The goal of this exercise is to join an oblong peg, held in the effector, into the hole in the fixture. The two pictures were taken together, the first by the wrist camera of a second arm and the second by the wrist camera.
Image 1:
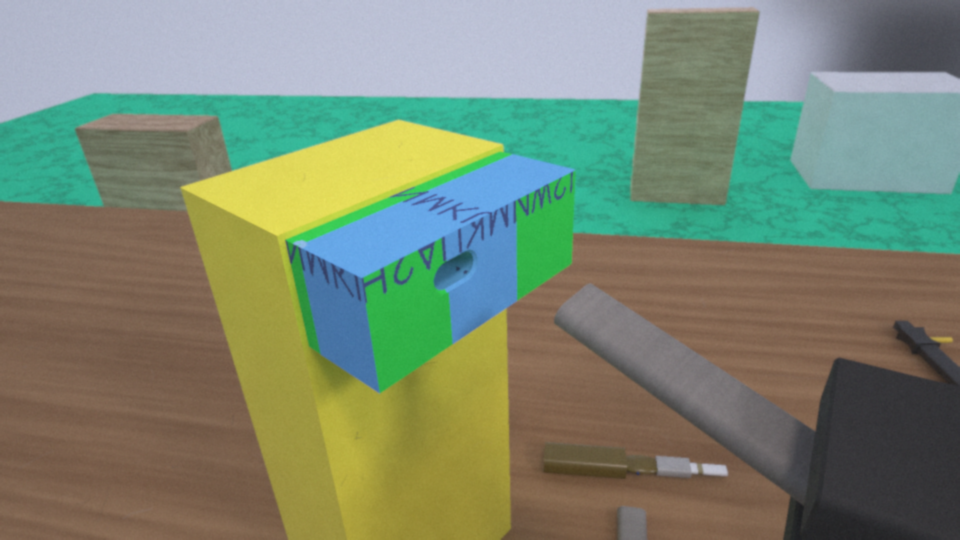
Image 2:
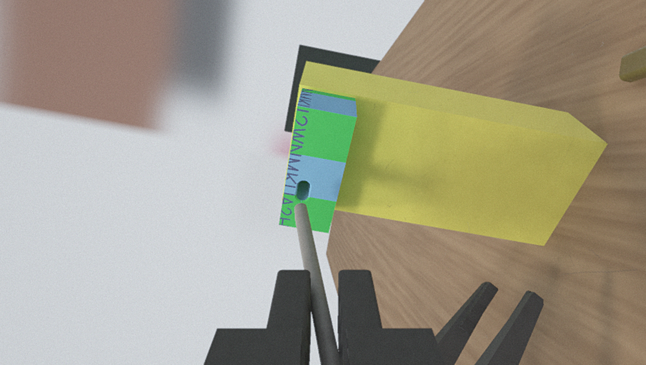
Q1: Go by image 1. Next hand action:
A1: Swing the oblong peg's tail end 11.9° up in the image and 6.0° closer to the camera, pivoting on its tip. Turn it 10.7° clockwise, as seen from its tail end. Move the oblong peg 2.7 mm down in the image and 4.0 mm closer to the camera. Then push it straight in.
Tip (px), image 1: (573,303)
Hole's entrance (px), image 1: (456,271)
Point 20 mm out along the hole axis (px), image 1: (542,308)
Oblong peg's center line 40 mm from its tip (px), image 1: (801,461)
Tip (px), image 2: (300,213)
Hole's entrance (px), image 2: (303,191)
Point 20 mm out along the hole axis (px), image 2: (298,218)
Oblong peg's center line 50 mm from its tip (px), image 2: (322,324)
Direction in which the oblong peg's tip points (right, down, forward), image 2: [-0.17, -0.59, 0.79]
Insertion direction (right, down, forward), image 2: [0.04, -0.53, 0.85]
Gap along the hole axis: 22.9 mm
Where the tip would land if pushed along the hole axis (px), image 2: (305,182)
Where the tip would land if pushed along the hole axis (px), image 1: (473,263)
